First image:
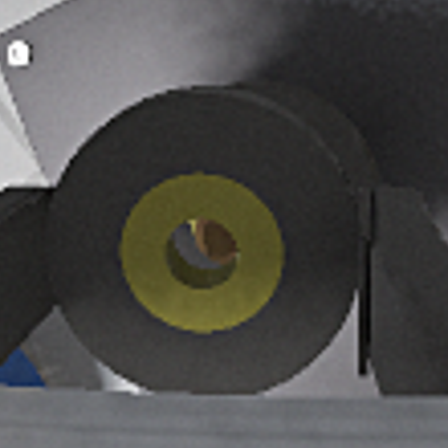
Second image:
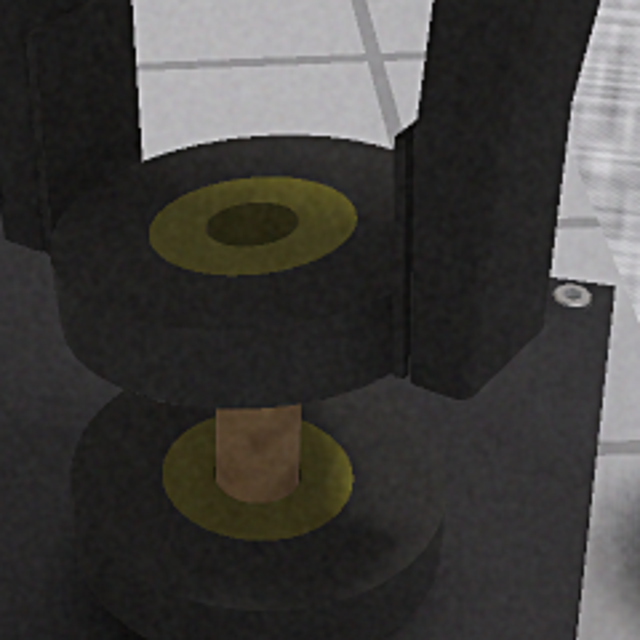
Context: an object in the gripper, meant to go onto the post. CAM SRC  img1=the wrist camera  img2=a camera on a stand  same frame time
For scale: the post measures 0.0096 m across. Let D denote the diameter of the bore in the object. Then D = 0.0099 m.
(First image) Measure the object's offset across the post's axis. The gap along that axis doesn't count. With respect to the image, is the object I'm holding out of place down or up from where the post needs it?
up
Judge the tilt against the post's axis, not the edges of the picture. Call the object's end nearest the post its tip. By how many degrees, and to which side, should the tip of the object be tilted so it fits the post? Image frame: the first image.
9.5° to the right
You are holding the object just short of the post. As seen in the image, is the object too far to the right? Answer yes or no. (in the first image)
No
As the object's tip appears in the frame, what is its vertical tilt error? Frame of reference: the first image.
Tip tilted up
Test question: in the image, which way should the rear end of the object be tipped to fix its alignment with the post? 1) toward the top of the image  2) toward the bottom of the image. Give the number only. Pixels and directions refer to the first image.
1
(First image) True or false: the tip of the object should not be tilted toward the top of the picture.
True
